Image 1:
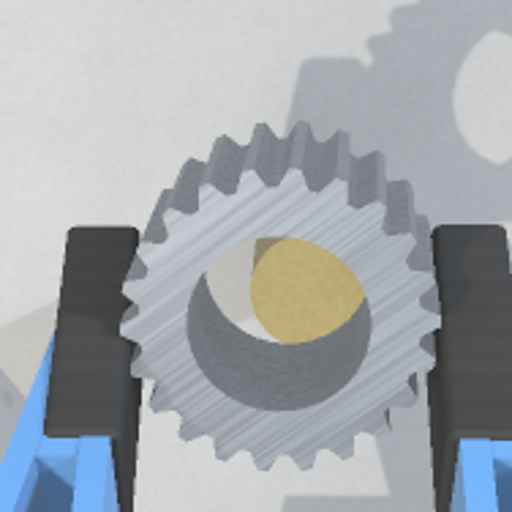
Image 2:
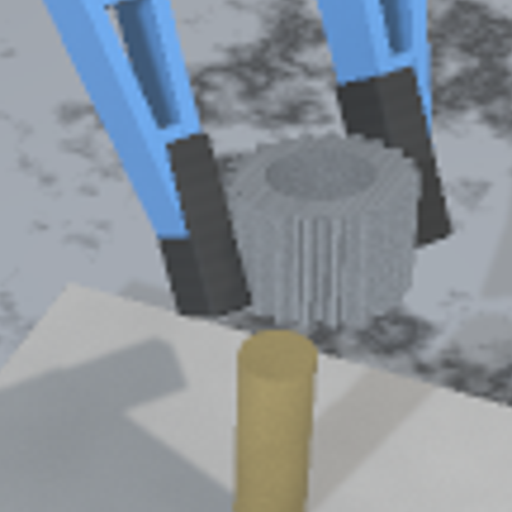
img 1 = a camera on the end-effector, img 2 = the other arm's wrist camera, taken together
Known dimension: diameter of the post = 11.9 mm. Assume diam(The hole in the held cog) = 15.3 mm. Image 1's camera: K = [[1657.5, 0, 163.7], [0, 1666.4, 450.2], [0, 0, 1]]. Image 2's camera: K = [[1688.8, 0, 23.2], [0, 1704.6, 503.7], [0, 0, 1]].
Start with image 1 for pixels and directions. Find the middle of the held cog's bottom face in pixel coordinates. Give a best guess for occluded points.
(287, 264)
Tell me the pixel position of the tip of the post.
(308, 291)
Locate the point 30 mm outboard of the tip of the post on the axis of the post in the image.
(313, 360)
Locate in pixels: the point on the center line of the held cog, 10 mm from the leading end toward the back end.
(282, 301)
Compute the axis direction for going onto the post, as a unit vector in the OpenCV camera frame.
[0.07, -0.29, 0.96]
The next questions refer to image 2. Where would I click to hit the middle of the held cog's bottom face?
(317, 278)
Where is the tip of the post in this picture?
(277, 355)
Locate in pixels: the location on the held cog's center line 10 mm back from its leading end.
(319, 214)
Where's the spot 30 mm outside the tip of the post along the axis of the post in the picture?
(286, 188)
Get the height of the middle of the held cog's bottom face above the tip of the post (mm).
17.8
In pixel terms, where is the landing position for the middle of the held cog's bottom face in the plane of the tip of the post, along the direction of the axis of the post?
(310, 373)
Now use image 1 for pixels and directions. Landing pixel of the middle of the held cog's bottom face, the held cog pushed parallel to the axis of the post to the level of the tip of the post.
(287, 233)
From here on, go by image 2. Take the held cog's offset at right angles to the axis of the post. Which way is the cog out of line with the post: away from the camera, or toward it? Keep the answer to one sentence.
It is out of line toward the camera.
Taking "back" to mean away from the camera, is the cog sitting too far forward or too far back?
too far forward
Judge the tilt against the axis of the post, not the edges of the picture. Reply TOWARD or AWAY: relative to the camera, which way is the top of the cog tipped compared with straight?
AWAY
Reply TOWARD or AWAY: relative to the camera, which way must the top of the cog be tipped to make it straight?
TOWARD
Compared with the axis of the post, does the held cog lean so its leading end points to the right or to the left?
right
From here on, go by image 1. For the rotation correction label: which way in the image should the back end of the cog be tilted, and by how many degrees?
Right, 2.6°
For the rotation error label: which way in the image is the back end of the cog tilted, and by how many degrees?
Left, 2.6°
